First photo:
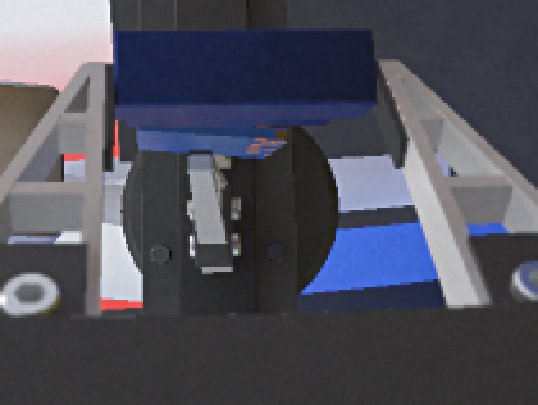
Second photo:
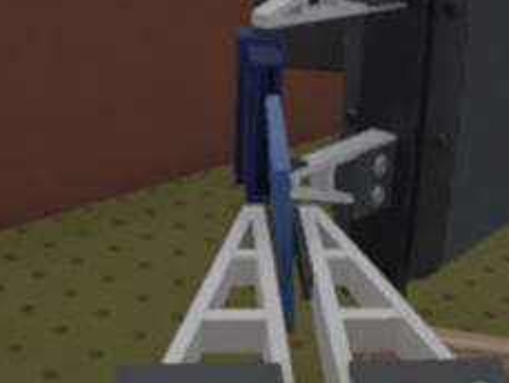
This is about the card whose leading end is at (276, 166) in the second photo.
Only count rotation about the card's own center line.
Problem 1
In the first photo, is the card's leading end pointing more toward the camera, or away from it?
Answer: Toward
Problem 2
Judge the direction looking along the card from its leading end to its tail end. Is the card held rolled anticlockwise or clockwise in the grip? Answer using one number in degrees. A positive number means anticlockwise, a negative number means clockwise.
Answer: -5
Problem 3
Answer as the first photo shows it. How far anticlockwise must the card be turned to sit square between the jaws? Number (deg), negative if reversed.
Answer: +5
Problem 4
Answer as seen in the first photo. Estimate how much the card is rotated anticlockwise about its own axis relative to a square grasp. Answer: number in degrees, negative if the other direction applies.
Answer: -5
